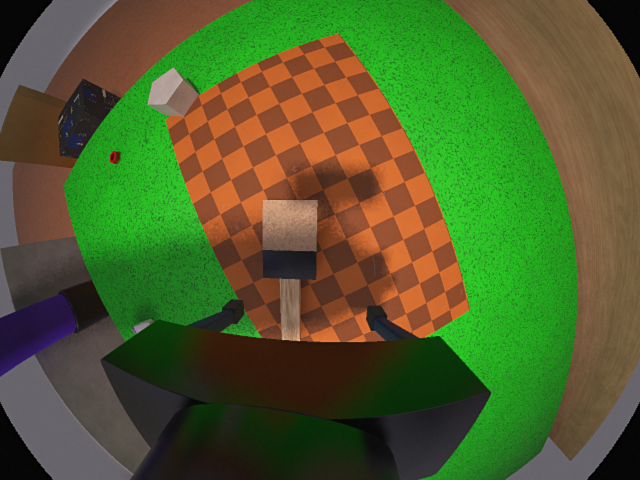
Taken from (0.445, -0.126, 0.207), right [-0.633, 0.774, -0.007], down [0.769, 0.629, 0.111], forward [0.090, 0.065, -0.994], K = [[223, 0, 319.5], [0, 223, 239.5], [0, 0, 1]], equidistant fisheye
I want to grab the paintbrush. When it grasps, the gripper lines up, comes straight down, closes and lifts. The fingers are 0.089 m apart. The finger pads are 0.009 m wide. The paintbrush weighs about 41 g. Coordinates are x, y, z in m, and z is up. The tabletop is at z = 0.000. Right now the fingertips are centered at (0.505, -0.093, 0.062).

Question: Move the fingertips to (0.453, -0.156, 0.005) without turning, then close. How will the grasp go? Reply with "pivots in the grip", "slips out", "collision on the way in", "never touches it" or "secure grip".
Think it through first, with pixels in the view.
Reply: Open fingertips: (244, 201) and (340, 202)
Their height above the table: 0.005 m
Way in: clear.
The fingers overlap it by 0.007 m from their tips.
Width at the pads: 0.048 m
Once gripped, the pads press on it head-on.
Weight: about 41 g
Center of mass: (290, 268), 0.061 m horizontally from the middle of where it's gripped
The pads can hold that.
Answer: secure grip
